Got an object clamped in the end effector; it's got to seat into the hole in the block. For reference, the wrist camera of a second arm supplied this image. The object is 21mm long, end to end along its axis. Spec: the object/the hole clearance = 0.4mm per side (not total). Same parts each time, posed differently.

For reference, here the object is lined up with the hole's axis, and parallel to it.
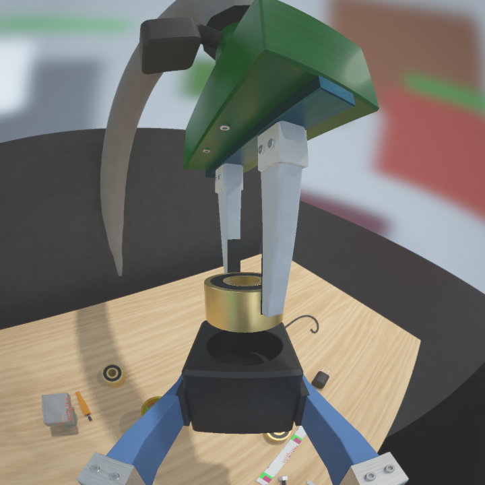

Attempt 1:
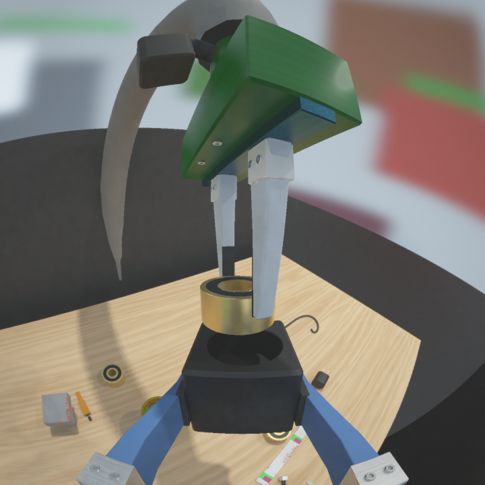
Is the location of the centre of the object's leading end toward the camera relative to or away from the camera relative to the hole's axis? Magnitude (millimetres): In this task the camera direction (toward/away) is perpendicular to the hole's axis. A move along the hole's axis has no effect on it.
away, 7.7 mm
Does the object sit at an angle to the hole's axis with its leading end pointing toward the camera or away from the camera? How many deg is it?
away, 2 degrees
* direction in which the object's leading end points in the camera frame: [-0.01, 0.99, 0.11]
